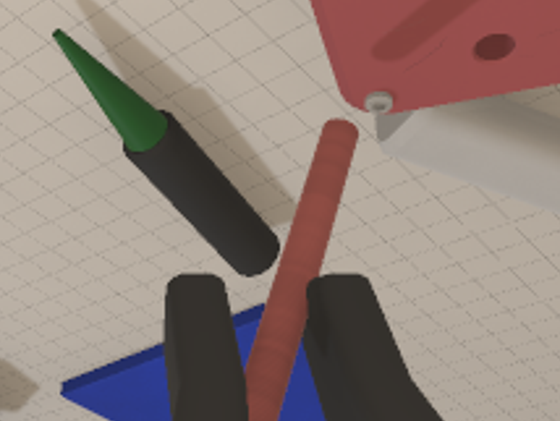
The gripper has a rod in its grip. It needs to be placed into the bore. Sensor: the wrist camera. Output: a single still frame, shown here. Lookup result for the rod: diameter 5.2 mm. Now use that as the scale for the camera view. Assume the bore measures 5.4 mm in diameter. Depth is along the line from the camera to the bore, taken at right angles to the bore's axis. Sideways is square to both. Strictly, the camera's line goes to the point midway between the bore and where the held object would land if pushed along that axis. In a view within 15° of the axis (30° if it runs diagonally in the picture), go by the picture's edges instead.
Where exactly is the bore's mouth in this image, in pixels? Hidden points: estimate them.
[495, 49]

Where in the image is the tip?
[340, 131]

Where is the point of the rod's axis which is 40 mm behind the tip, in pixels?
[268, 371]

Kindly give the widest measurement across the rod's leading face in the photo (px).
37 px

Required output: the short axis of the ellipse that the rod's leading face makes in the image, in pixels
24 px

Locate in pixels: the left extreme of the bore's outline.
[475, 52]

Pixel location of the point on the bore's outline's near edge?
[494, 36]

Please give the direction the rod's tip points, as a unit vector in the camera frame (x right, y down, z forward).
[0.39, -0.68, 0.62]

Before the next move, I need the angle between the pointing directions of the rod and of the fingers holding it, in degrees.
30.2 degrees

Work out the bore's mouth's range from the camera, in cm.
14.8 cm

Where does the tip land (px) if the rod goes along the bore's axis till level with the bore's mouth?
[335, 75]

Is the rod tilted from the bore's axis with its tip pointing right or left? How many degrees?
Right, 15.6 degrees

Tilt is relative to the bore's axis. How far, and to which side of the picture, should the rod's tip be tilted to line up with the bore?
15.6° to the left
